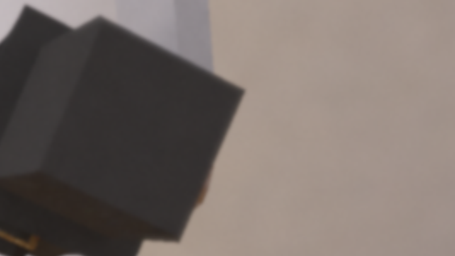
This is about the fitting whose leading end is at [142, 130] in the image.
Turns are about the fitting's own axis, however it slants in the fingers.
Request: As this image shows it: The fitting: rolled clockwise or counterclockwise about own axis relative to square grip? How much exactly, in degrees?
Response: 25° clockwise

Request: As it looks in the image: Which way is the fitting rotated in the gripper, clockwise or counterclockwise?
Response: clockwise
